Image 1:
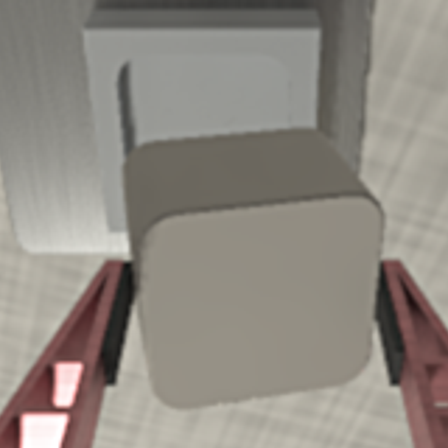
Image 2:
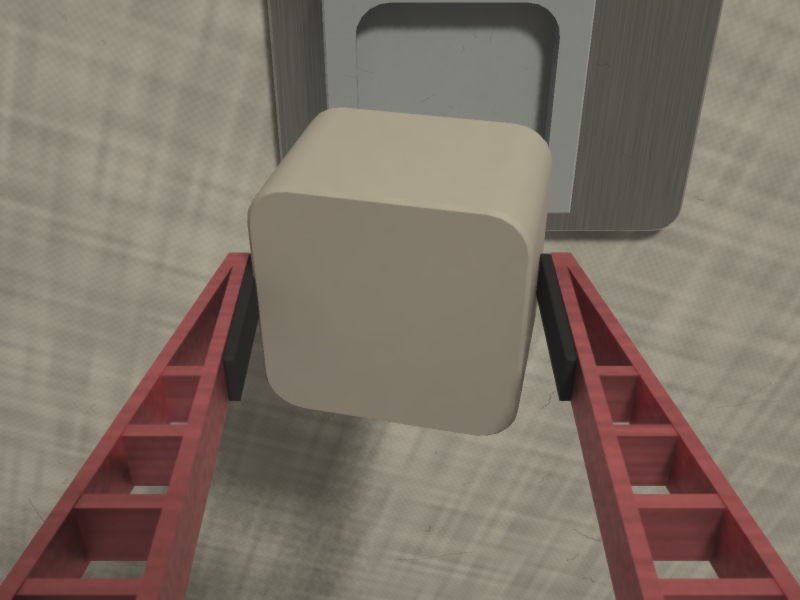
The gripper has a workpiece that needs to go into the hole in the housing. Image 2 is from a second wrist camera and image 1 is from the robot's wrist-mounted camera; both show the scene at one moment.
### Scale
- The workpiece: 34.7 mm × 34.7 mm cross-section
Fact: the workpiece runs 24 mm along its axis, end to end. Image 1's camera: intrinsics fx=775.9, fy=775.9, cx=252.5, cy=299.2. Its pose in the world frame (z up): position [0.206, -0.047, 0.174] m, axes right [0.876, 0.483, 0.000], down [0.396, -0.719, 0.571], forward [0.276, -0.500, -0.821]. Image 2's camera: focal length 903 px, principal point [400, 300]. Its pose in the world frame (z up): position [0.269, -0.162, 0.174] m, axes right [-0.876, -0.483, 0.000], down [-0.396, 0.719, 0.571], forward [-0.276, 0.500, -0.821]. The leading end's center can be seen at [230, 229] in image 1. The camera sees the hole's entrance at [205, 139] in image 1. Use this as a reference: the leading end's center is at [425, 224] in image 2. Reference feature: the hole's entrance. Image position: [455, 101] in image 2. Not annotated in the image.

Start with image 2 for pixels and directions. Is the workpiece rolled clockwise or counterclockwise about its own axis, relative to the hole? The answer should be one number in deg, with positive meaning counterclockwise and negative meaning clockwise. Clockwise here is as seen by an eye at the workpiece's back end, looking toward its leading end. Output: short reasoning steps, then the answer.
Across its leading end, its midline runs from [315, 211] to [541, 238]
Matched to the hole, that would run from [315, 211] to [541, 238]
So it's rolled about 0°
Answer: 0

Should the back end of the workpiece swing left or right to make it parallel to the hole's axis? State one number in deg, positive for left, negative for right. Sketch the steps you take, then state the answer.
Leading end at [425, 224]
20 mm back along its center line: [394, 301]
If it were straight, that would be at [429, 303]
The difference has a component of 35.1 px left
At about 7.78 px/mm, that's 35.1 / 7.78 = 4.5 mm
Its back end leans asin(4.5 / 20) = 13° that way, so its leading end points right
Answer: -13

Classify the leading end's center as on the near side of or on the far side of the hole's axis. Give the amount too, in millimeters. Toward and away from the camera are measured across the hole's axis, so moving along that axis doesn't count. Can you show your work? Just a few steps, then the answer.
Image 2: leading end at [425, 224], hole at [455, 101]
Image 1: leading end at [230, 229], hole at [205, 139]
Let g be the gap along the axis, d the offset away from image 2's camera, and s the offset to the right in image 2
s ≈ -6.5 mm
In image 2 it looks 16.8 mm out along the axis: 0.39 g + 0.92 d + 0.05 s = 16.8
In image 1 it looks 14.3 mm out along the axis: 0.4 g - 0.89 d + 0.23 s = 14.3
Solving: g = 41.6 mm, d = 1.0 mm
Answer: 1.0 mm to the far side

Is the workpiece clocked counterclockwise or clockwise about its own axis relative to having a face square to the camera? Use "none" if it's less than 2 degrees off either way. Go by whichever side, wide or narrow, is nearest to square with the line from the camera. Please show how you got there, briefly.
Across its leading end, its midline runs from [315, 211] to [541, 238]
Square to the camera, that would run from [319, 180] to [531, 268]
So it's rolled about 18° counterclockwise
Answer: counterclockwise
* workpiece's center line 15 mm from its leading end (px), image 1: [250, 275]
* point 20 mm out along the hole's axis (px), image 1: [200, 180]
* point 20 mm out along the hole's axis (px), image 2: [461, 148]
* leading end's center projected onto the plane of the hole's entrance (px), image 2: [420, 110]
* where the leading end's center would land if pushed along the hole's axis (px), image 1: [235, 131]

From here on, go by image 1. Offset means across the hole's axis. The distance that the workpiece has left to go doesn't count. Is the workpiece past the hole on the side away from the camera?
No

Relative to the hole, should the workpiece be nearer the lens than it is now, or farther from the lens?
Farther

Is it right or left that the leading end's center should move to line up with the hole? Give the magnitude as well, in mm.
6.2 mm left

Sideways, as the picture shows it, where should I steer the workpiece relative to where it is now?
Further left
